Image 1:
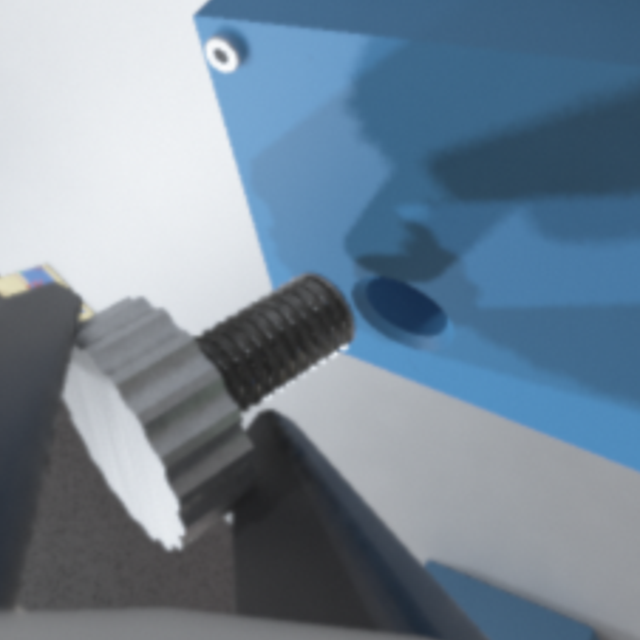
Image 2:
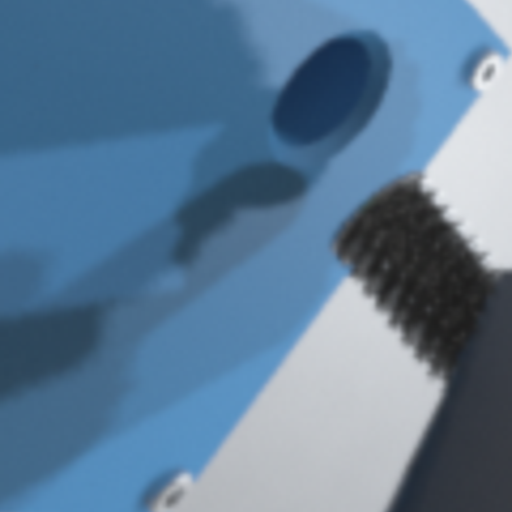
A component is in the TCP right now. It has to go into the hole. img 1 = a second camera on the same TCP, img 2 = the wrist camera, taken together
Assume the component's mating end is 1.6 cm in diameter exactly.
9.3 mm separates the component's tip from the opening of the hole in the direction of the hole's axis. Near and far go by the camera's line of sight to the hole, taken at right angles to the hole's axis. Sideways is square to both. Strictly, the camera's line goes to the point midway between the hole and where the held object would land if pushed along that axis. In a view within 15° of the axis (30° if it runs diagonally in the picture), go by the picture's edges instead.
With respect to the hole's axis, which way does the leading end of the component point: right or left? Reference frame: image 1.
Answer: right
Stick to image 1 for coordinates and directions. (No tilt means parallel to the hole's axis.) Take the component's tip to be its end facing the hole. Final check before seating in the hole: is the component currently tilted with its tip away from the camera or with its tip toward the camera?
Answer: It is tilted with its tip 6° away from the camera.
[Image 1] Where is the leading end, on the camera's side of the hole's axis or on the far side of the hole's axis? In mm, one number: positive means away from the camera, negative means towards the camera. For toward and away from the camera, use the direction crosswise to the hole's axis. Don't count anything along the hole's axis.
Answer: -3.3
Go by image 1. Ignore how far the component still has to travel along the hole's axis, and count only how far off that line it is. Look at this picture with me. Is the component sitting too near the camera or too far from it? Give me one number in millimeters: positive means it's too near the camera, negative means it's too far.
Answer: +3.3 mm
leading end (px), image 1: (326, 308)
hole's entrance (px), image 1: (400, 314)
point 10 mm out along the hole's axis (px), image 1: (375, 353)
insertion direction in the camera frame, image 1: [0.59, -0.68, 0.42]
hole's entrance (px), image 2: (332, 99)
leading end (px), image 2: (376, 209)
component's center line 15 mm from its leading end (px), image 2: (449, 301)
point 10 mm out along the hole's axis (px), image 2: (385, 139)
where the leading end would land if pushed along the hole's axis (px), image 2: (328, 171)
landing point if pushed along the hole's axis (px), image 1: (351, 272)
